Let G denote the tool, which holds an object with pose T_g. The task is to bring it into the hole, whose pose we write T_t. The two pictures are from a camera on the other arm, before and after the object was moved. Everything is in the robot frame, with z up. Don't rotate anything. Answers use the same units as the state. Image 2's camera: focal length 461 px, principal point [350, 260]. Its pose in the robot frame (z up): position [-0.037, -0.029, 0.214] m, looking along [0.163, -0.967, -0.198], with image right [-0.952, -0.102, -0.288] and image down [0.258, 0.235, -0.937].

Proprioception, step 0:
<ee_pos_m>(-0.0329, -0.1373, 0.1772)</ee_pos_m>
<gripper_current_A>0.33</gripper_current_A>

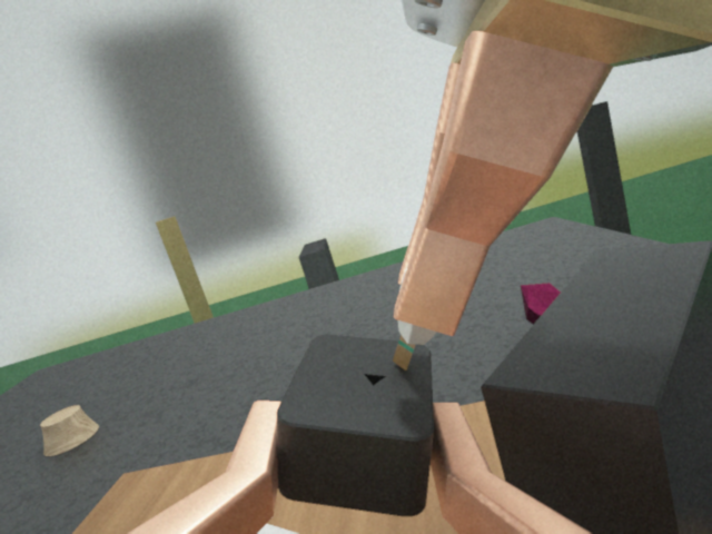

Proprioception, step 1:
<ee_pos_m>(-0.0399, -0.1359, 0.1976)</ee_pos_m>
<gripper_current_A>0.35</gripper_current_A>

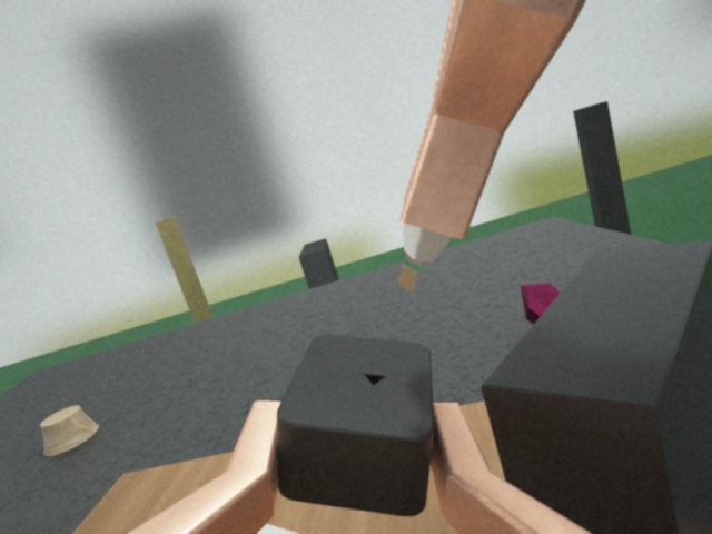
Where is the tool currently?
(-0.0399, -0.1359, 0.1976)

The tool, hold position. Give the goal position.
(-0.0399, -0.1359, 0.1976)

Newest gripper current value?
0.35 A

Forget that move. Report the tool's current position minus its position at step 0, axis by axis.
(-0.0070, 0.0014, 0.0204)
